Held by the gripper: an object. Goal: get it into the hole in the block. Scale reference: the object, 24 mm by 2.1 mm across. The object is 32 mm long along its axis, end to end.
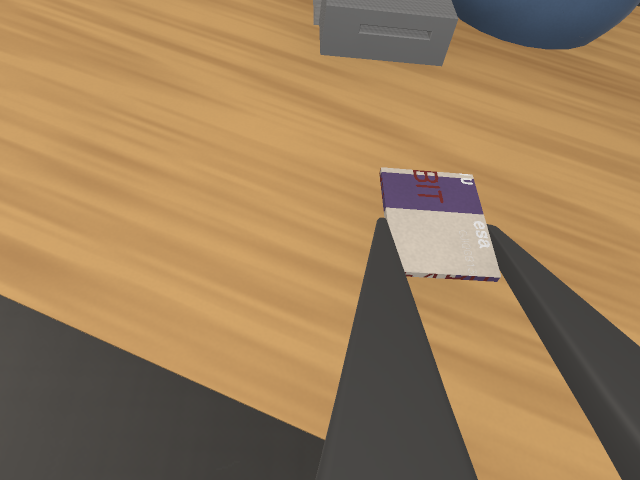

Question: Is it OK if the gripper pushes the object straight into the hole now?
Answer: Yes. It's lined up and straight, so push it straight in.
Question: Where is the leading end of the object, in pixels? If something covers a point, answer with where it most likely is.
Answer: [425, 173]
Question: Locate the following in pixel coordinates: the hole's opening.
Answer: [395, 32]
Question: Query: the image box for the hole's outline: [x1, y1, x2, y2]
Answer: [359, 25, 431, 39]
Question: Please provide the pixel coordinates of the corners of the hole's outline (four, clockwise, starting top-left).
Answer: [361, 25], [431, 32], [429, 39], [359, 32]
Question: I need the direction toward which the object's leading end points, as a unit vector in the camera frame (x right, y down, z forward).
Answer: [-0.01, -0.79, 0.61]
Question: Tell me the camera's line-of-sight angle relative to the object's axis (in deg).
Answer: 45 degrees
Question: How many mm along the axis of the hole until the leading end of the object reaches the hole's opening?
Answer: 68.4 mm
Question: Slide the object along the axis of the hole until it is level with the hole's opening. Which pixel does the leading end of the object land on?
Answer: [395, 32]
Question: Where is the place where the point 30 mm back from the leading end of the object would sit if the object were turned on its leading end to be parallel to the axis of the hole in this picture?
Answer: [446, 269]
